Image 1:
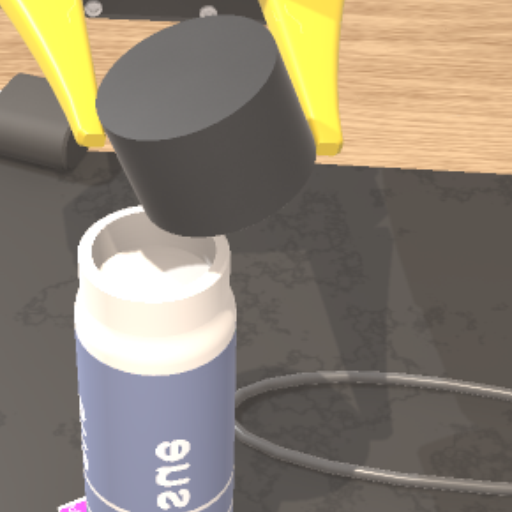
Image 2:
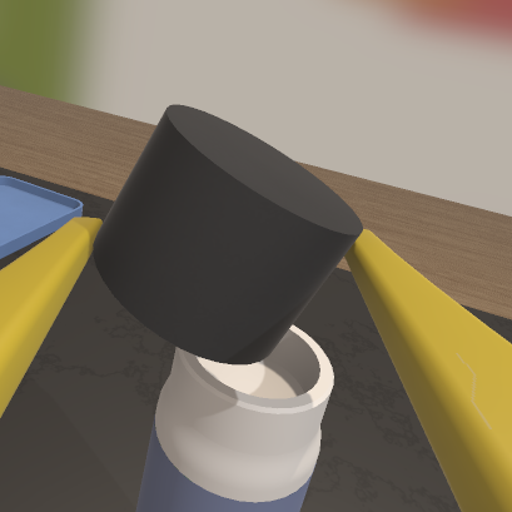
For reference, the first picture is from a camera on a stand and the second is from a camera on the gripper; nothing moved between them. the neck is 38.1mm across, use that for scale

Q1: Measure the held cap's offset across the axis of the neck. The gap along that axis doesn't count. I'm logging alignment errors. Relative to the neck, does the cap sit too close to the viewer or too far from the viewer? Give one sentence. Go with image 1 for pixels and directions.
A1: It sits too far from the viewer.

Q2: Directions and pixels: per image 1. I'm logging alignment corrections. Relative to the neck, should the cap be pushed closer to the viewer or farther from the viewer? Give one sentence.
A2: It should be pushed closer to the viewer.

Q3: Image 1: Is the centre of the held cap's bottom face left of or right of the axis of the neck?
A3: right

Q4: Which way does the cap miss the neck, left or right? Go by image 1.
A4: right

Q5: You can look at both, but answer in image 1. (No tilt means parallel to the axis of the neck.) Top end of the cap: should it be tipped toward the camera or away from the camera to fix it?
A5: away

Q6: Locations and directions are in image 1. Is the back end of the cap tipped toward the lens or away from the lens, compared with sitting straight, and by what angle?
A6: Toward the lens, 3°

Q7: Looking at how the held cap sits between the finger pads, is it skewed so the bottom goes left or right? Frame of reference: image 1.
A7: right

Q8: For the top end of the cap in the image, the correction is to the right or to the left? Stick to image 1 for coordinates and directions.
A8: right

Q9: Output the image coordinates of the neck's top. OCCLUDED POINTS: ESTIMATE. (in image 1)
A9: (153, 249)

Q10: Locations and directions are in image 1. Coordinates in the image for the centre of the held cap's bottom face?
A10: (227, 173)

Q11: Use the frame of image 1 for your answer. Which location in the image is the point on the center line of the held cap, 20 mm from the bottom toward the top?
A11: (200, 112)

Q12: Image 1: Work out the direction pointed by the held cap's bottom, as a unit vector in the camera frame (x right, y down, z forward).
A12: [0.41, 0.71, 0.57]

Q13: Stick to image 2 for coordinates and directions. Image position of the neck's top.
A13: (255, 351)

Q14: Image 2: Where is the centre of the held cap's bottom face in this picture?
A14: (187, 284)

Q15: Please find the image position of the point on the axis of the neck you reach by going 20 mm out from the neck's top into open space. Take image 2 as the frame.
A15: (275, 278)

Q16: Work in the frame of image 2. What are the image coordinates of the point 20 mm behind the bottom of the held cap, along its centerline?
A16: (235, 211)

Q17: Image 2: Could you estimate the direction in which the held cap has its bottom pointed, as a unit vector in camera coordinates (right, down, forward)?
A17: [-0.50, 0.81, 0.30]

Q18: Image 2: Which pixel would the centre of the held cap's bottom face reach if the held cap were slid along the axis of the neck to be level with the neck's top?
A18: (174, 351)

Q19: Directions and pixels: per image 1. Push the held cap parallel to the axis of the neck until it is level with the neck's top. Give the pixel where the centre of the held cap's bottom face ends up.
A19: (226, 228)

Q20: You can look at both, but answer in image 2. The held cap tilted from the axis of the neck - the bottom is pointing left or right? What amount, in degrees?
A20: 19° left
